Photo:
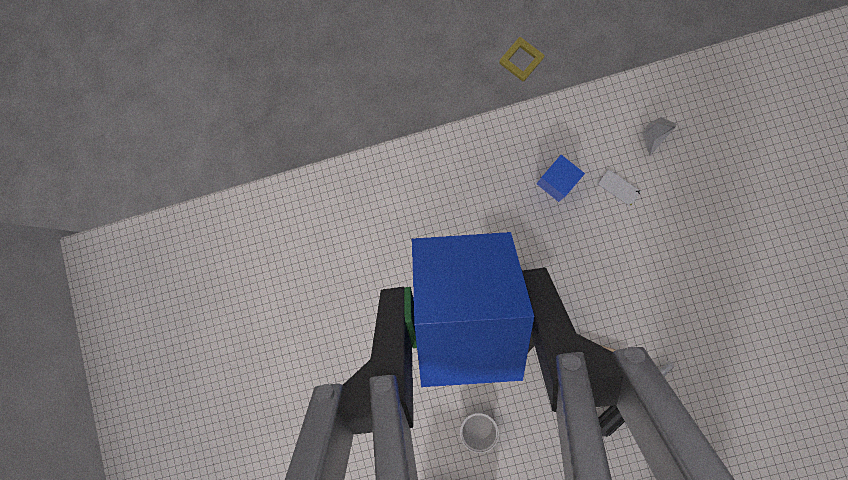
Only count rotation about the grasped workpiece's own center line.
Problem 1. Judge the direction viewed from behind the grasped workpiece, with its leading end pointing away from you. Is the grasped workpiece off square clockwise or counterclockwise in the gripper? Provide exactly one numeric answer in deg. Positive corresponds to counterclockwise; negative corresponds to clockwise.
-6
